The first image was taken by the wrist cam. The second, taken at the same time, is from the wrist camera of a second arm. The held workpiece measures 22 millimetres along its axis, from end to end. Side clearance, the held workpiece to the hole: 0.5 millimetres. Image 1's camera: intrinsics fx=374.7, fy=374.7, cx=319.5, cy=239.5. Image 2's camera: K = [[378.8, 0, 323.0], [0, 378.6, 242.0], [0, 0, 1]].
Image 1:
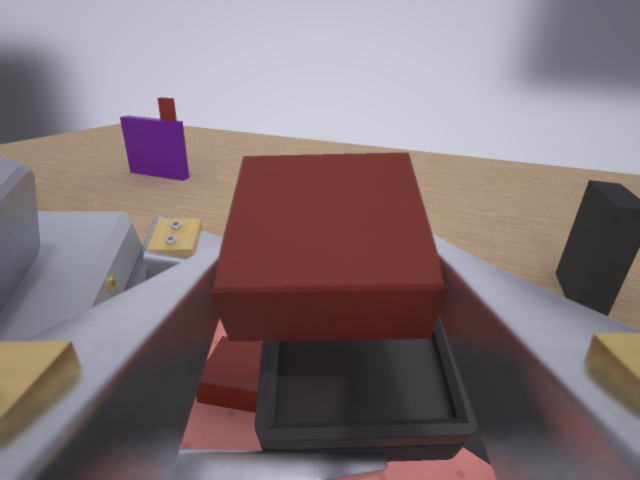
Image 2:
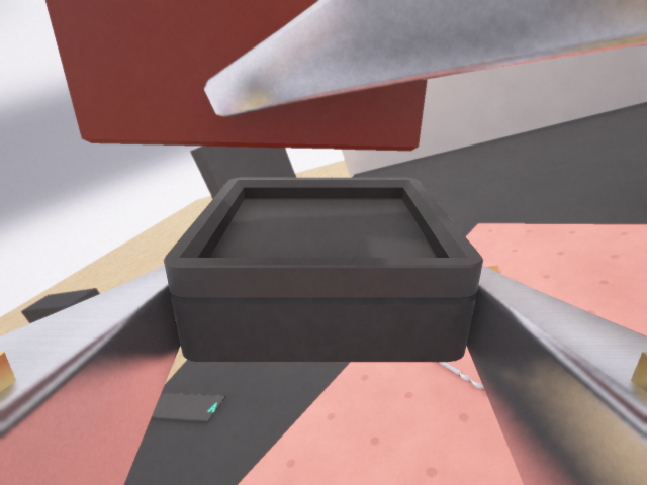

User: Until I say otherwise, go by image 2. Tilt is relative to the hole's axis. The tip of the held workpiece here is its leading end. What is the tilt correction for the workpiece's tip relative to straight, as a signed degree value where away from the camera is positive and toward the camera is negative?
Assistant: -2°

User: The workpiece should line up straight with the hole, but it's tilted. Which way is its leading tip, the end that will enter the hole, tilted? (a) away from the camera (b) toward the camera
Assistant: a

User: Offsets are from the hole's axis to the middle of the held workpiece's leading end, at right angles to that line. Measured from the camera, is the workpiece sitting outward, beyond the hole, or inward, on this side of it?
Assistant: Inward

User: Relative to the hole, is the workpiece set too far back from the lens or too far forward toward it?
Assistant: Too far forward toward the lens, 8.9 mm.

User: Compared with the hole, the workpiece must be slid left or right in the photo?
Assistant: Right
